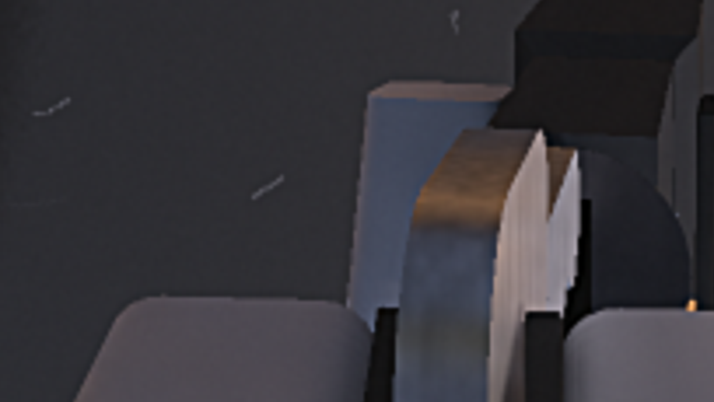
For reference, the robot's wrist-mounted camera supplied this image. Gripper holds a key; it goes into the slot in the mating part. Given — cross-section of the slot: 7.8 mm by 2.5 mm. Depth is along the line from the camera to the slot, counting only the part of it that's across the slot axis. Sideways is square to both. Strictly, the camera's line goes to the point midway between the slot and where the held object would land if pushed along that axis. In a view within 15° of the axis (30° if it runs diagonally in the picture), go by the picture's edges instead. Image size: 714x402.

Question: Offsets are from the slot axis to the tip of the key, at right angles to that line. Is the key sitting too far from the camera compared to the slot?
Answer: No
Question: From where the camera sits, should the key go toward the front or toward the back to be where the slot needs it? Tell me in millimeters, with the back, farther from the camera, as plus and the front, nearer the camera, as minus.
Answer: +3.3 mm
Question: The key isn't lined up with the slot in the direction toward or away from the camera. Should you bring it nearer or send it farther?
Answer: Farther
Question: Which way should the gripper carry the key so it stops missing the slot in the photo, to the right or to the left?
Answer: It should carry it to the right.
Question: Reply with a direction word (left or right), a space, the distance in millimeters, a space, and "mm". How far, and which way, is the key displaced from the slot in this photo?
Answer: left 1.5 mm
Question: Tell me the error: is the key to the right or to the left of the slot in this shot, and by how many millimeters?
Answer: To the left, 1.5 millimeters
